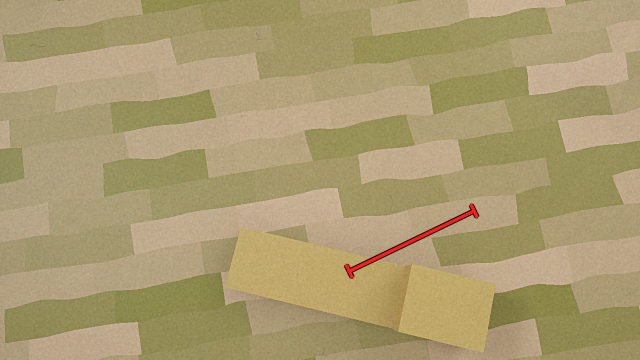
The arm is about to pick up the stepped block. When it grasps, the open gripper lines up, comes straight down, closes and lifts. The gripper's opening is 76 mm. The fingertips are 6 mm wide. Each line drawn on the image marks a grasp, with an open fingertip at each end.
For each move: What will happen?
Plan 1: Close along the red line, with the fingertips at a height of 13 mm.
The fingers miss it, and close on air.
